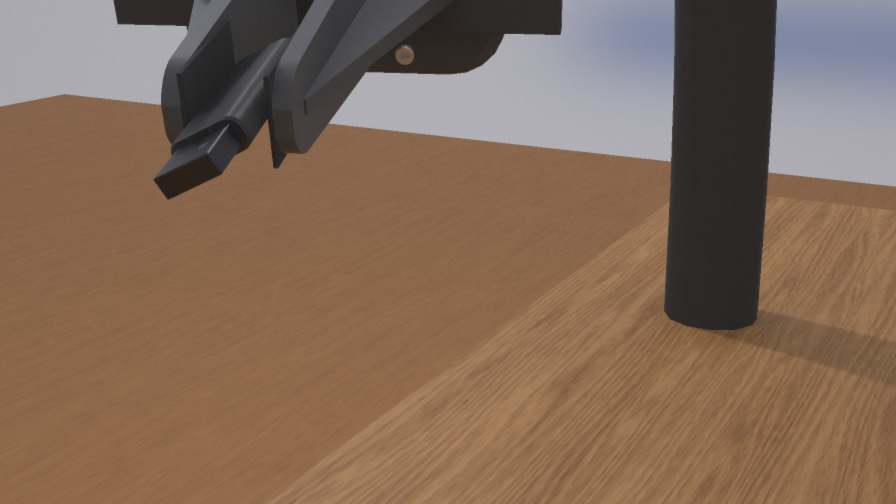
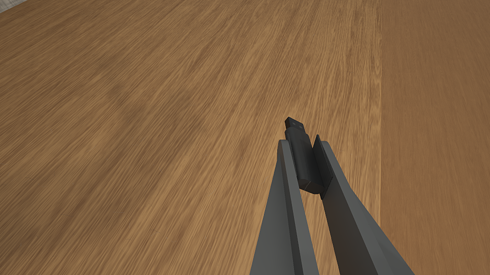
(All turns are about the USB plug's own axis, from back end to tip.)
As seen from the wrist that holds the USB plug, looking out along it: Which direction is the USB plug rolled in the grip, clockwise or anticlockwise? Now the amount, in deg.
clockwise, 28 degrees
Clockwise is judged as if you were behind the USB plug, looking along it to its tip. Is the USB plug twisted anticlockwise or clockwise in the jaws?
clockwise
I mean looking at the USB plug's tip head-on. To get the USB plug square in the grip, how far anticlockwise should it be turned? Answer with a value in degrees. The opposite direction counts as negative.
-28
